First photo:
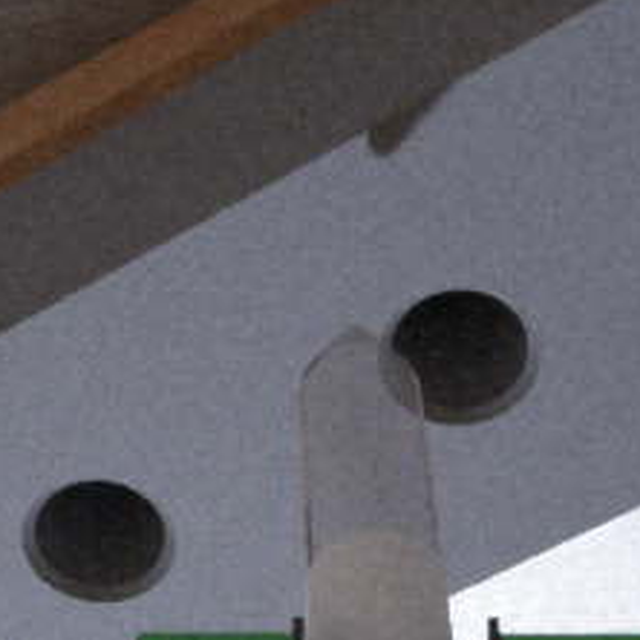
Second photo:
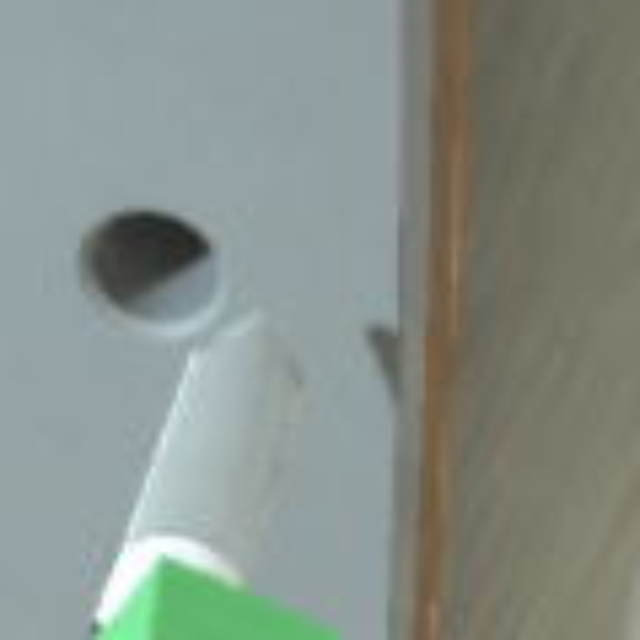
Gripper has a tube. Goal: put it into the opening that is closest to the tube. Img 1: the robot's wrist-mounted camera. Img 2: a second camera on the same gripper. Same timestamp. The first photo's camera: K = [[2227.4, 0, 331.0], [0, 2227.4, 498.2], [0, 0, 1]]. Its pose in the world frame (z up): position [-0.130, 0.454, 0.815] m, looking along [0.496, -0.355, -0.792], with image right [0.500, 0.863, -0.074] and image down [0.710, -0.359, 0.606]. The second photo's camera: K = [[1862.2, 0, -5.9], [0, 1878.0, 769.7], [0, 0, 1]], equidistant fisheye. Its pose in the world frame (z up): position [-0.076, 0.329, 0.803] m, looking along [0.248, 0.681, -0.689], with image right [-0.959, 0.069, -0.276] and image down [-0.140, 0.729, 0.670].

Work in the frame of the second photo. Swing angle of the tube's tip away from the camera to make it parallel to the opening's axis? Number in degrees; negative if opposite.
2
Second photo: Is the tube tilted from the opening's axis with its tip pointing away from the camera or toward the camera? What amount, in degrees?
Toward, 2°
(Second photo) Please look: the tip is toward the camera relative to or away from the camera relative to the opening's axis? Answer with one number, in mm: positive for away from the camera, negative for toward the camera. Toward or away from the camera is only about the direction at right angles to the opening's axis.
-6.5
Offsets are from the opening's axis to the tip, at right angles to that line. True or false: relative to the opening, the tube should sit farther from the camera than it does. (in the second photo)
True
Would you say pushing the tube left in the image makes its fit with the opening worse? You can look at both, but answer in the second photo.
No
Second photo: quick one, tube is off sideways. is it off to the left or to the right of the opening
to the right
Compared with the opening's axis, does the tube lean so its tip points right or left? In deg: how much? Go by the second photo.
Right, 1°
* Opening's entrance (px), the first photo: (459, 356)
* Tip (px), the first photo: (353, 337)
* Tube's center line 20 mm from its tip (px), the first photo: (367, 492)
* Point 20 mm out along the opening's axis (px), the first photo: (472, 499)
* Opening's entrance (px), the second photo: (152, 275)
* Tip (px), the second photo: (263, 322)
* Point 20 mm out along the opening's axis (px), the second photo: (99, 416)
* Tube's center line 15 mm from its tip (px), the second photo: (225, 442)
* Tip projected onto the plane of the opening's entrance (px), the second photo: (283, 251)
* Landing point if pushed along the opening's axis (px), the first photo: (352, 269)
